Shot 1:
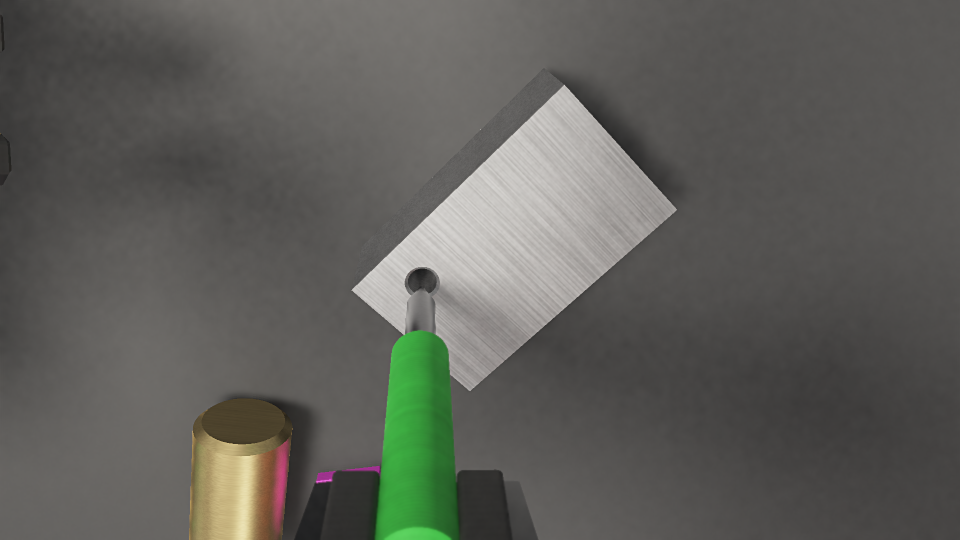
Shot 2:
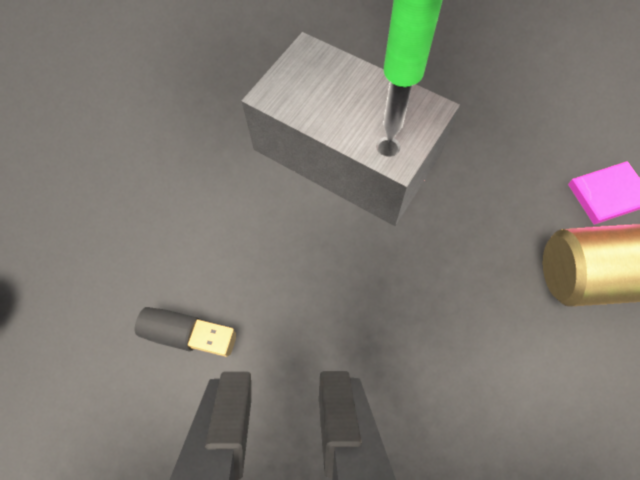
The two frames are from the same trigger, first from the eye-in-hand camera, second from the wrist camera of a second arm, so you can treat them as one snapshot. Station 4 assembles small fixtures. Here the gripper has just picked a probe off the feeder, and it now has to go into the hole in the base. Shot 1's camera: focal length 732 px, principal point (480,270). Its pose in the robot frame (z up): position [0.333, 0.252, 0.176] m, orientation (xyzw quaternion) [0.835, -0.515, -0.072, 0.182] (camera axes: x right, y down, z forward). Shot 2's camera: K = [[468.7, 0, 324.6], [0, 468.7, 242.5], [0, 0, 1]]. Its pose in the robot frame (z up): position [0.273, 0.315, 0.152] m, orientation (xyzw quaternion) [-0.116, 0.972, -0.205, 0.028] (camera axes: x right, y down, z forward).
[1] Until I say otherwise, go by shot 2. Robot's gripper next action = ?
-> It's lined up and straight, so slide it straight in.
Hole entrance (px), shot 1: (422,283)
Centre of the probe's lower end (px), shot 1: (421,288)
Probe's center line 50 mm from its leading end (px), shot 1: (419,421)
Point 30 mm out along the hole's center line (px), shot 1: (421,348)
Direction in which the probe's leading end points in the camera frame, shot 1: [-0.07, -0.38, 0.92]
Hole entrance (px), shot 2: (388,146)
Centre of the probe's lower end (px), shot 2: (389,141)
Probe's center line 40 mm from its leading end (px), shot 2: (410,38)
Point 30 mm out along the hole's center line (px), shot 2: (401,78)
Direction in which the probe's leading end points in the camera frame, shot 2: [0.00, 0.41, 0.91]
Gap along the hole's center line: 3.0 mm
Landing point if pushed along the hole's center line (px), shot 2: (388,147)
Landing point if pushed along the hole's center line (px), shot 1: (421,282)
